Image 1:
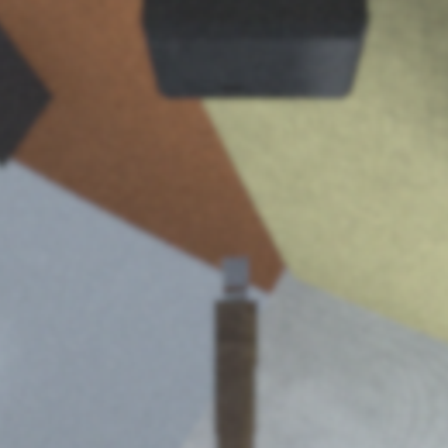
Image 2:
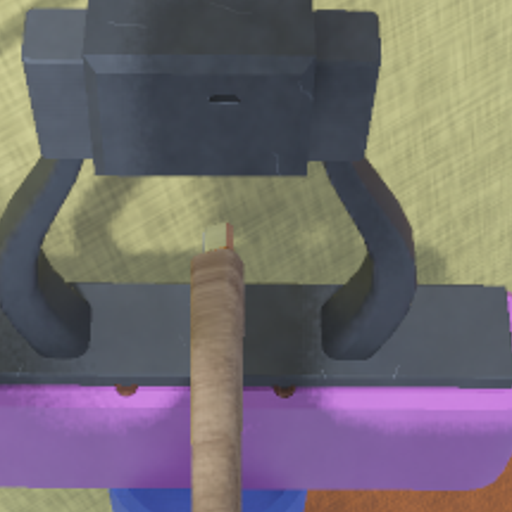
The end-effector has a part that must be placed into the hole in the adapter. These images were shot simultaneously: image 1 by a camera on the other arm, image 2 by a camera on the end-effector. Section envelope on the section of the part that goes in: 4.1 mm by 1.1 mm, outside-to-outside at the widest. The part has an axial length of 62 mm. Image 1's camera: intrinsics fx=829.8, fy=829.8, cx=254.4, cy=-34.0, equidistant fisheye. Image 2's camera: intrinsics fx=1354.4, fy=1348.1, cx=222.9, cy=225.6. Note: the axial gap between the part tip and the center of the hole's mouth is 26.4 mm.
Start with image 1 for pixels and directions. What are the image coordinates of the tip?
[236, 258]
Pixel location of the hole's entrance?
[232, 88]
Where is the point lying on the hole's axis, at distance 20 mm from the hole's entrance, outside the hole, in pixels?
[231, 211]
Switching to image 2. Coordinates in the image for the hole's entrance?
[224, 98]
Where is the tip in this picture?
[217, 227]
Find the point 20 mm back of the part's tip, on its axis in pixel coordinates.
[216, 352]
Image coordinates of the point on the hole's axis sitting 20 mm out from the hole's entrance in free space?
[223, 206]
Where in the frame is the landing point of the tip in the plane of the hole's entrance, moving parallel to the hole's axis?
[218, 81]
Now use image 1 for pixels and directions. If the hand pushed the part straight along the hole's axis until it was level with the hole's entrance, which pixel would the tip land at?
[238, 97]
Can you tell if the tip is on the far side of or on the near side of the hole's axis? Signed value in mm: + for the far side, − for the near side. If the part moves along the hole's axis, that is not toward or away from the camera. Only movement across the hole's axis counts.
3.3
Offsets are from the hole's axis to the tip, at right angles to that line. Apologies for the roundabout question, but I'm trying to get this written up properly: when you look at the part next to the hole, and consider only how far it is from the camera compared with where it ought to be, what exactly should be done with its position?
Move it closer to the camera
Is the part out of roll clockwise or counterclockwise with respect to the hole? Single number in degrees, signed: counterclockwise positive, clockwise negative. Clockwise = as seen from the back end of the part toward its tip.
22
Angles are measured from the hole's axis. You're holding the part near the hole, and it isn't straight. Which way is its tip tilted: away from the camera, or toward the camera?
toward
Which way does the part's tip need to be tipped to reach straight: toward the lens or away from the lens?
Away from the lens, by 3°.
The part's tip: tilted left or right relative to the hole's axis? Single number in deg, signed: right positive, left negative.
0
